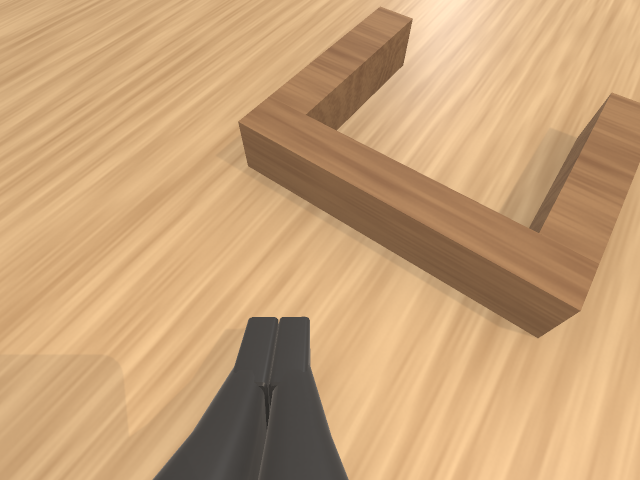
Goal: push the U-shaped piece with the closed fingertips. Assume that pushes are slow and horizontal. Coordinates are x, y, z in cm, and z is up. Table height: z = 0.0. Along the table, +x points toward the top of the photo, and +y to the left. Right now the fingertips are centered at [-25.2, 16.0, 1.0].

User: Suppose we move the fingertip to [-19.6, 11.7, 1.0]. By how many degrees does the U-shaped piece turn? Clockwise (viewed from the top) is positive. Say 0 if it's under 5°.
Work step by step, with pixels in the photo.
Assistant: The push goes from [280, 344] to [409, 183].
In the photo, it goes mostly up.
The center of mass is at [428, 158].
The push's line passes through the center of mass.
Pushing up, through the center of mass, slides it with almost no turn.
Answer: 0

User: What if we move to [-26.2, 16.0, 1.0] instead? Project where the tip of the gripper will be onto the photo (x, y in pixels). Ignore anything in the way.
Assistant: [278, 380]

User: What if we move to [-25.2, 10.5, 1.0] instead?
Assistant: [481, 344]

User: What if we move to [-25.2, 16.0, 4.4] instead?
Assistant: [265, 292]

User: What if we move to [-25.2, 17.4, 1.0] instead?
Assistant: [228, 344]

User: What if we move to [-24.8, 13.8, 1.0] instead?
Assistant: [359, 328]
